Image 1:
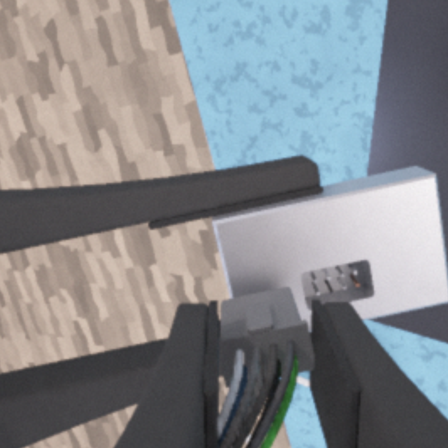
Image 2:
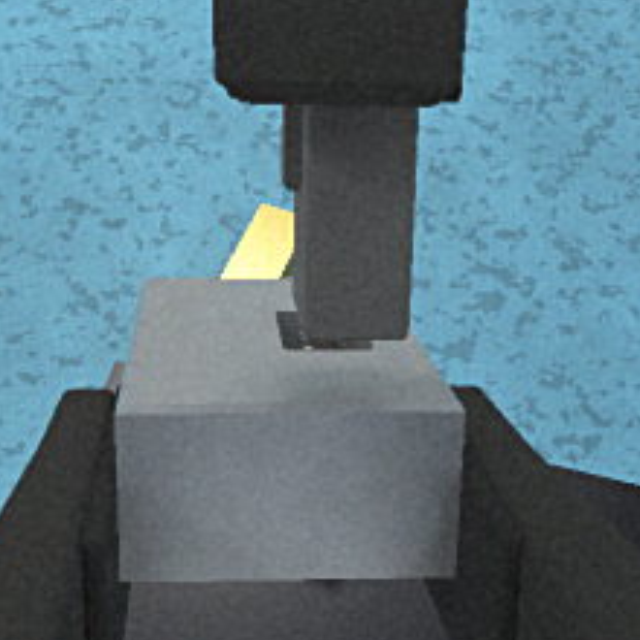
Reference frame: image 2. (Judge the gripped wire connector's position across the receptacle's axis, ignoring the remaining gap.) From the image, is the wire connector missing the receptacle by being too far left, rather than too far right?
No
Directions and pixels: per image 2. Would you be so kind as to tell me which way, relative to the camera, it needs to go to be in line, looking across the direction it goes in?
Away from the camera
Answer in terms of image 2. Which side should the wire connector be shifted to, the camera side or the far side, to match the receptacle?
The far side, 17.8 mm.
